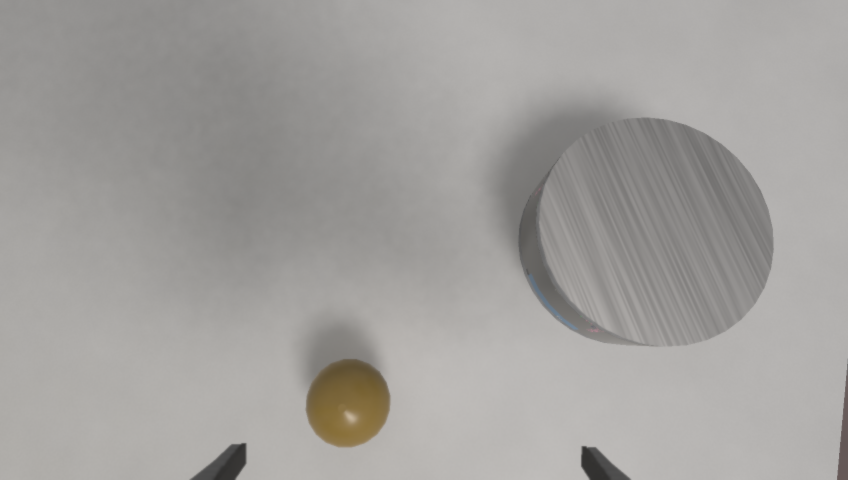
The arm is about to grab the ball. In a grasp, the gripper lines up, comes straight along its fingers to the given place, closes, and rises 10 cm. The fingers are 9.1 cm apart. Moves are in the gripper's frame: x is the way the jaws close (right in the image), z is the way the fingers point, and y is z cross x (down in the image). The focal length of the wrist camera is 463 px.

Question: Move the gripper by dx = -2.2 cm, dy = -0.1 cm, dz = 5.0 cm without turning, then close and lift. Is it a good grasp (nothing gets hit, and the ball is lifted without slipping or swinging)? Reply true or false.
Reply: true

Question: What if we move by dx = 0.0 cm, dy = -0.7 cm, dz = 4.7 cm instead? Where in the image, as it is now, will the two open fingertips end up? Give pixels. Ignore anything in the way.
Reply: (293, 370) and (537, 372)
